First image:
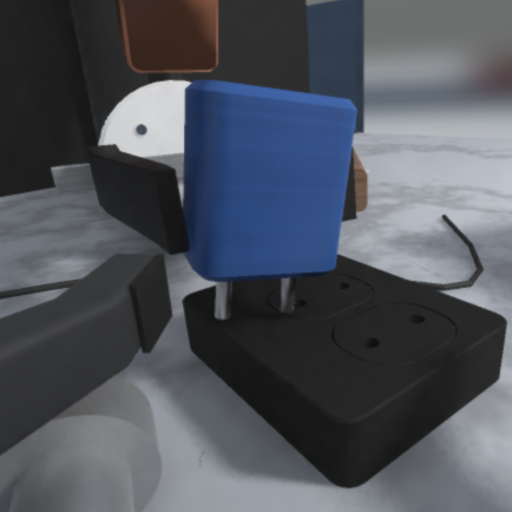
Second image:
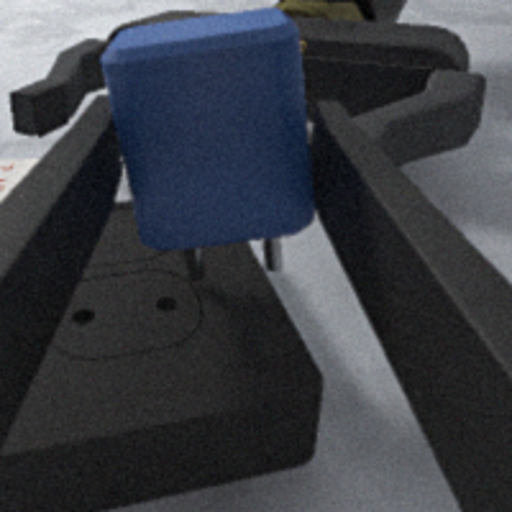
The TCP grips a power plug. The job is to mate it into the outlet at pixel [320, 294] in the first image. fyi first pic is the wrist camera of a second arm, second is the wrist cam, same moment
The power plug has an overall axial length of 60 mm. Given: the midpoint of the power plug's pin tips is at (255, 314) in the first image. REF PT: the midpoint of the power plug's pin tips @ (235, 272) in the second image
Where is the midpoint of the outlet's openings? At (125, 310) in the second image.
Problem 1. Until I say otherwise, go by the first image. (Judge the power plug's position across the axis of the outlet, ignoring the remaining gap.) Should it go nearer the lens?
No

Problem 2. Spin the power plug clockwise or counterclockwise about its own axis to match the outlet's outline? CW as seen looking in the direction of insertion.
Counterclockwise

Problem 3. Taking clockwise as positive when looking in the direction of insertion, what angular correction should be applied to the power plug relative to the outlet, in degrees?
-14°

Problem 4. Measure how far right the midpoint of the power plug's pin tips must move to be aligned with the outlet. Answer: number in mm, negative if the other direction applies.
21

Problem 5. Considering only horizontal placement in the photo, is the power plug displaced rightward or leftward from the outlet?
It's displaced leftward.

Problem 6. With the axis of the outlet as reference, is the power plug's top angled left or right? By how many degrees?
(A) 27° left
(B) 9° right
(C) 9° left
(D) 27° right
B

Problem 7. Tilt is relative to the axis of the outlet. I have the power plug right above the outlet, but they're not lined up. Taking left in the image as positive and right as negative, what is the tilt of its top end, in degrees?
-9°

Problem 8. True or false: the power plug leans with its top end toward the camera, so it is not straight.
False

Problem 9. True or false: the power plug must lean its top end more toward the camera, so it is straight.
True
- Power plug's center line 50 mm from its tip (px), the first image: (269, 134)
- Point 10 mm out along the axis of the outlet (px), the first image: (319, 266)
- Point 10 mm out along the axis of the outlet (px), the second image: (124, 274)
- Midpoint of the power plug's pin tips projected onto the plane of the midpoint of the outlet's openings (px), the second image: (235, 285)
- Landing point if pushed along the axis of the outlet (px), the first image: (256, 325)

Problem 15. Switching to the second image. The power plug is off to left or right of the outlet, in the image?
Right

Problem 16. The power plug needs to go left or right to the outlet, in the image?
Left
